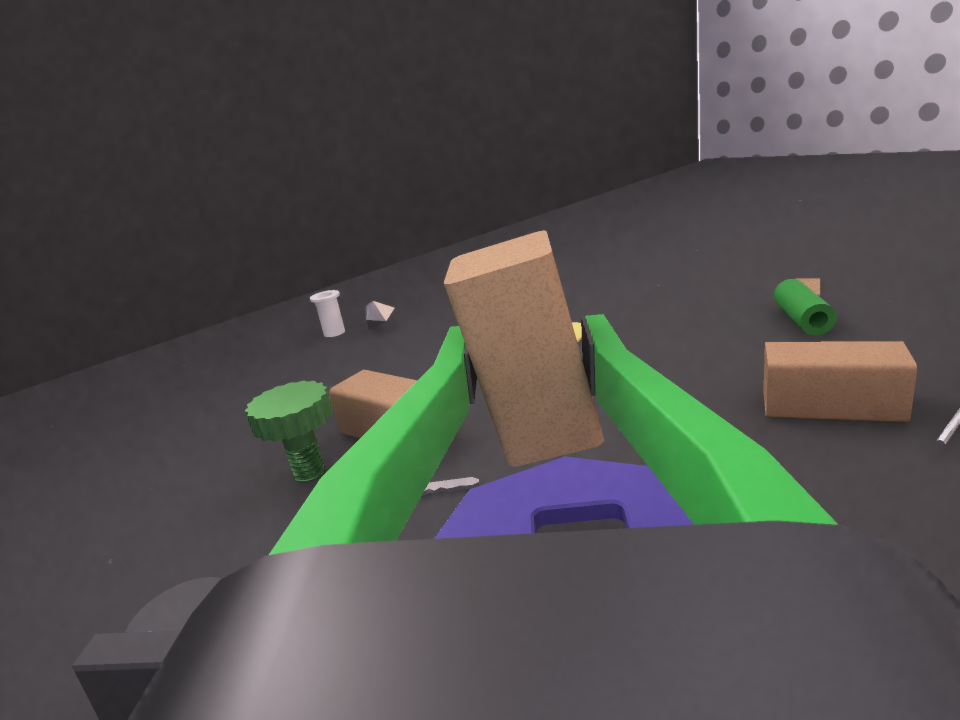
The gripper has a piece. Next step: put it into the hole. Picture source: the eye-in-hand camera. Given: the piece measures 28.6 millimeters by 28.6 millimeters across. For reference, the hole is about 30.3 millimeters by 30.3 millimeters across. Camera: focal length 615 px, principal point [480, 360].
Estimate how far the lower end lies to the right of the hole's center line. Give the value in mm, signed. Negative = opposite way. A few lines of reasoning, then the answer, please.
Lower end at [552, 431], hole at [582, 533]
Gap along the axis ≈ 36.1 mm
Pushed straight in, it lands at [564, 526]
Its miss has a component of 16.7 px to the left
Scale that way ≈ 3.12 px/mm
Offset = 16.7 / 3.12 = 5.4 mm
Answer: -5.4
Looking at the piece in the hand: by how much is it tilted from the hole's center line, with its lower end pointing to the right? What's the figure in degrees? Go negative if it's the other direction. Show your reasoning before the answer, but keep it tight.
Lower end at [552, 431]
50 mm back along its center line: [504, 278]
If it were straight, that would be at [532, 272]
The difference has a component of 28.6 px to the left
At about 3.68 px/mm, that's 28.6 / 3.68 = 7.8 mm
Its upper end leans asin(7.8 / 50) = 9° that way, so its lower end points to the right
Answer: 9
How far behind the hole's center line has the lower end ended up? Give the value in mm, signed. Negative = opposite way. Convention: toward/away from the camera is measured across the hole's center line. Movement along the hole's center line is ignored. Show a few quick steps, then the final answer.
Lower end at [552, 431], hole at [582, 533]
Gap along the axis ≈ 36.1 mm
Pushed straight in, it lands at [564, 526]
Its miss has a component of 9.2 px away from the viewer
Scale that way ≈ 2.05 px/mm
Offset = 9.2 / 2.05 = 4.5 mm
Answer: 4.5
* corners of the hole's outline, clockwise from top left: [533, 508], [622, 500], [639, 563], [536, 572]
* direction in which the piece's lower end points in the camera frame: [0.31, 0.88, 0.37]
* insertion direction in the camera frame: [0.15, 0.91, 0.39]
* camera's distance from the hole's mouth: 20.6 cm
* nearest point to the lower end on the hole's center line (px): [571, 437]
